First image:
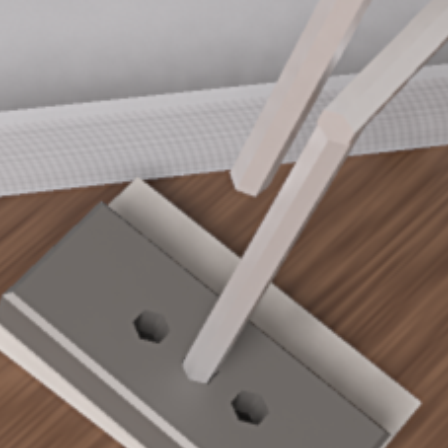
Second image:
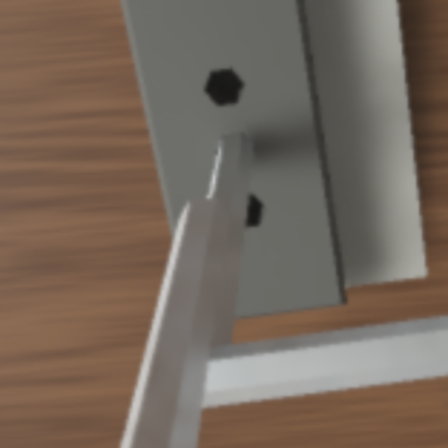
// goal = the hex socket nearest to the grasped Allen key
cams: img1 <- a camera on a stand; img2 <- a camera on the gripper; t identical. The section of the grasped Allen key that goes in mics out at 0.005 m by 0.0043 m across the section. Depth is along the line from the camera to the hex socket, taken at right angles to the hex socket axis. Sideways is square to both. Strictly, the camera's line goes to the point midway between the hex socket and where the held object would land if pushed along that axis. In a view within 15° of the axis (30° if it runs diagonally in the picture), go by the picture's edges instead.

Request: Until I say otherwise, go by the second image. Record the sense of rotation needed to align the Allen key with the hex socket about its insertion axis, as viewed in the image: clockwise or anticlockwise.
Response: anticlockwise

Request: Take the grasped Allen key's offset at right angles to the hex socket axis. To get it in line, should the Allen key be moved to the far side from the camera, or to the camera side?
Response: To the camera side, 2.1 mm.

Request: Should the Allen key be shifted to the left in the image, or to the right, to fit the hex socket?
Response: It should be shifted to the left.
